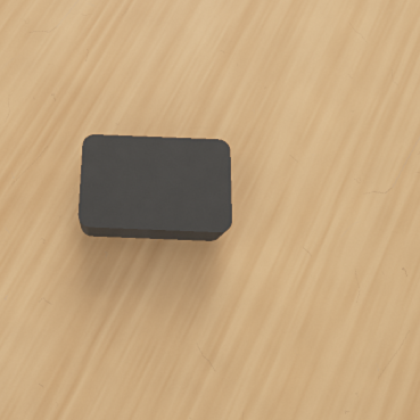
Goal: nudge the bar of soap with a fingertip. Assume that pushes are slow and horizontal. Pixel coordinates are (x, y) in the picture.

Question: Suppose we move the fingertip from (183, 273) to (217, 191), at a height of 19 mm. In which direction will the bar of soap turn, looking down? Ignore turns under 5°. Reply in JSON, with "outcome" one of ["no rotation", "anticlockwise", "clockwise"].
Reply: {"outcome": "anticlockwise"}
